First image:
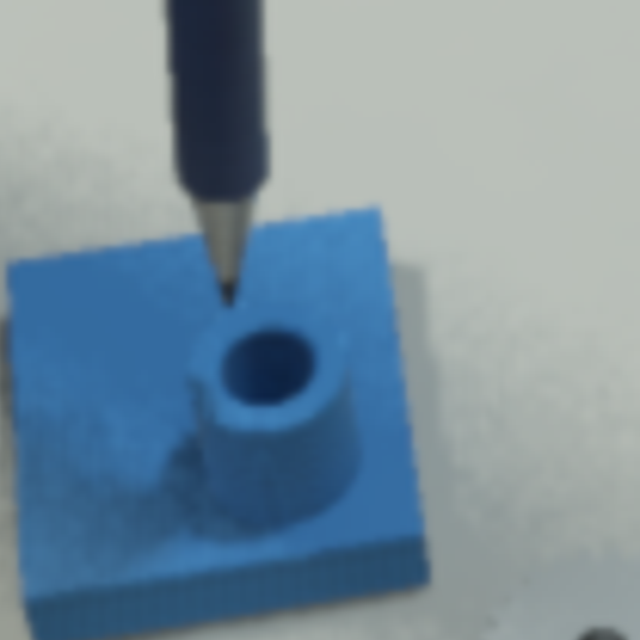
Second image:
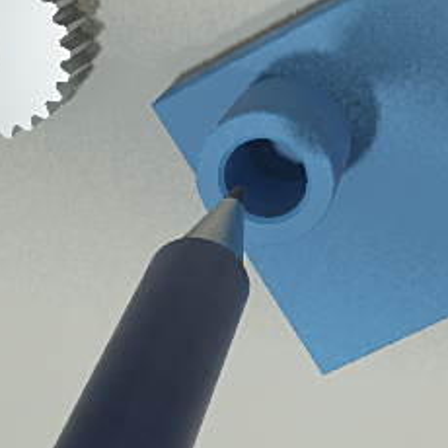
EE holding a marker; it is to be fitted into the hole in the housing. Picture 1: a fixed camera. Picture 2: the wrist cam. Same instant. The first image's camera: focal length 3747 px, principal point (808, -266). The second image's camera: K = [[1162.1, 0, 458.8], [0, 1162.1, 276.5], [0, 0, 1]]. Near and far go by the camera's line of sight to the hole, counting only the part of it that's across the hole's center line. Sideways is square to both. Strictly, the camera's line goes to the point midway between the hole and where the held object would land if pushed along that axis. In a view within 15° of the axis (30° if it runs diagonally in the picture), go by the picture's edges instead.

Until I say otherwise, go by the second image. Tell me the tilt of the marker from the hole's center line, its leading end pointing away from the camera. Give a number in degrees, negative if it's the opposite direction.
-8
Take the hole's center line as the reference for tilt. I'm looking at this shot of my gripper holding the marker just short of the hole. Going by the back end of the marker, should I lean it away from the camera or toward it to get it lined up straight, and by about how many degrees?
Toward the camera, 8°
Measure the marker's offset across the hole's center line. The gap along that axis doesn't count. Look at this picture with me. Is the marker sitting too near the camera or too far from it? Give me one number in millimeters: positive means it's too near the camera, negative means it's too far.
+7 mm
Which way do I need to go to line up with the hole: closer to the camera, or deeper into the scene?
Deeper into the scene.
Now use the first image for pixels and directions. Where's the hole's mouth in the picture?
(266, 364)
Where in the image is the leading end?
(229, 304)
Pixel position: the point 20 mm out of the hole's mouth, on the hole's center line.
(254, 296)
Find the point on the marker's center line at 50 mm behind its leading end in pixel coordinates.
(218, 89)
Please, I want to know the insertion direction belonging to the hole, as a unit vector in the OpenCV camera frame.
[0.01, 0.71, 0.70]
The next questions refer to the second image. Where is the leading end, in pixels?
(240, 189)
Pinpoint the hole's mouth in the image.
(264, 180)
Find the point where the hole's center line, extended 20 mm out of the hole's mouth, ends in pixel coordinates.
(245, 213)
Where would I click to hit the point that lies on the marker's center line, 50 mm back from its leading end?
(169, 348)
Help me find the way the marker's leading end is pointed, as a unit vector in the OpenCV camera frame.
[0.04, -0.53, 0.85]
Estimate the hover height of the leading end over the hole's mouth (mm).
27 mm
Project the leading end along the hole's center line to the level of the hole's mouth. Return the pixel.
(266, 146)
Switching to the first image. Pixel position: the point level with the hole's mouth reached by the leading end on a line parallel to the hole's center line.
(246, 395)
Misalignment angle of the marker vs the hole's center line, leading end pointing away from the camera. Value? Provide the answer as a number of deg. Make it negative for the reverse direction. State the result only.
-7
